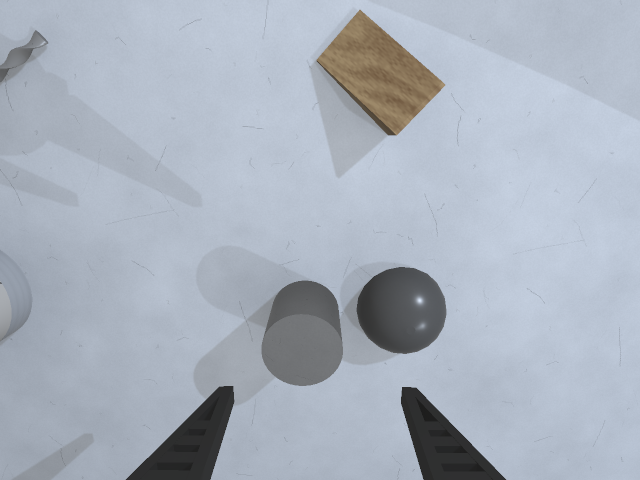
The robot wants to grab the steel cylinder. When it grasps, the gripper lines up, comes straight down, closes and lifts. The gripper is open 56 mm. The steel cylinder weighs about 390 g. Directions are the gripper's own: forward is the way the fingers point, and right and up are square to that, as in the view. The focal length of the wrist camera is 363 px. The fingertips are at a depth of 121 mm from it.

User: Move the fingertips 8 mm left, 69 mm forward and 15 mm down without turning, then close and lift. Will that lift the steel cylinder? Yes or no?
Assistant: Yes

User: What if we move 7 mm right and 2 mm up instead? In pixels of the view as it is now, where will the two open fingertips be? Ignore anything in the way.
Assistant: (254, 388) and (422, 389)

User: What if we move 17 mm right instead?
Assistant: (284, 394) and (452, 395)
